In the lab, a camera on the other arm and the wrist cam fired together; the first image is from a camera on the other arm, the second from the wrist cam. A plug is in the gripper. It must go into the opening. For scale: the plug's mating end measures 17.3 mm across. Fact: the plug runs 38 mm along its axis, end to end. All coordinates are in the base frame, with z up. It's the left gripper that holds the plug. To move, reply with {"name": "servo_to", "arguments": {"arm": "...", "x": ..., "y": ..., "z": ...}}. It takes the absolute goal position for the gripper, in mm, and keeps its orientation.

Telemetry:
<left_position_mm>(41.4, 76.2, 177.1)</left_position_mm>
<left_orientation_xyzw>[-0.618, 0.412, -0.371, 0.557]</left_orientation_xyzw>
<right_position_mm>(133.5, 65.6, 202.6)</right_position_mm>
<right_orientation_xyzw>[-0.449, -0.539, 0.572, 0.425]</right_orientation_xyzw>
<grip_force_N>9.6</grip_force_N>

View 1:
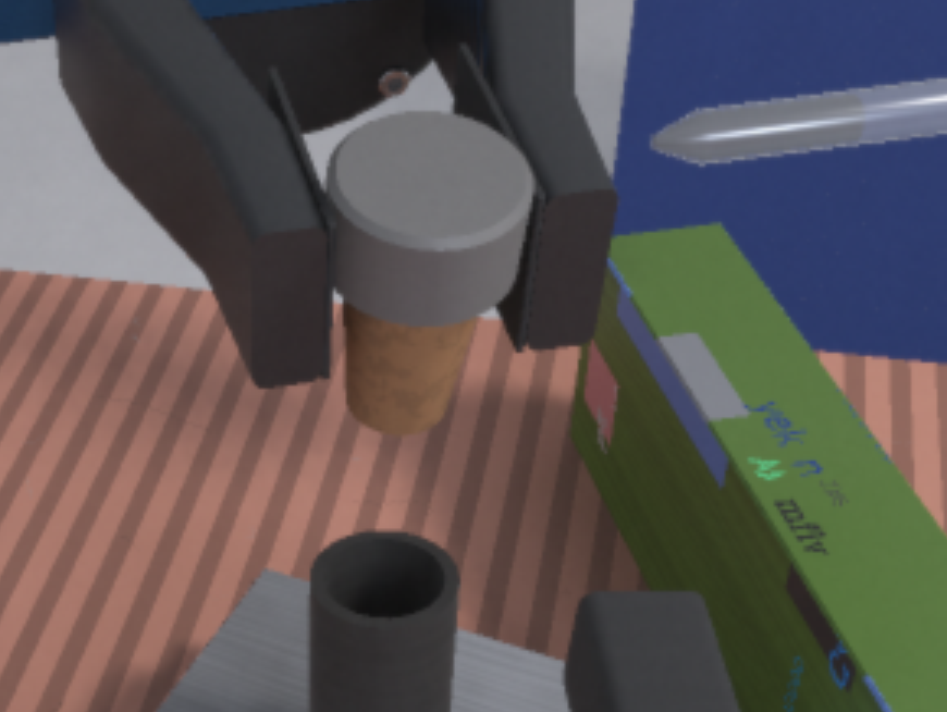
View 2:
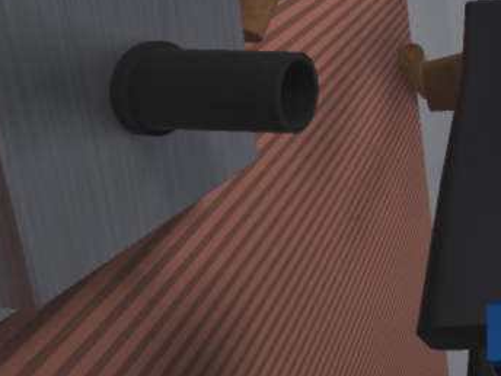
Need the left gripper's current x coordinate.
41.4
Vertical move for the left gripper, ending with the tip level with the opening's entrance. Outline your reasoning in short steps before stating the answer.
Now at (41.4, 76.2, 177.1)
Move by (0.0, 0.0, -34.4)
x: 41.4 + 0.0 = 41.4
y: 76.2 + 0.0 = 76.2
z: 177.1 - 34.4 = 142.7
So: {"name": "servo_to", "arguments": {"arm": "left", "x": 41.4, "y": 76.2, "z": 142.7}}
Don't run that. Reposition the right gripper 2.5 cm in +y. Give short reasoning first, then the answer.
Now at (133.5, 65.6, 202.6)
Move by (0.0, 25.0, 0.0)
x: 133.5 + 0.0 = 133.5
y: 65.6 + 25.0 = 90.6
z: 202.6 + 0.0 = 202.6
So: {"name": "servo_to", "arguments": {"arm": "right", "x": 133.5, "y": 90.6, "z": 202.6}}
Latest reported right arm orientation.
[-0.449, -0.539, 0.572, 0.425]
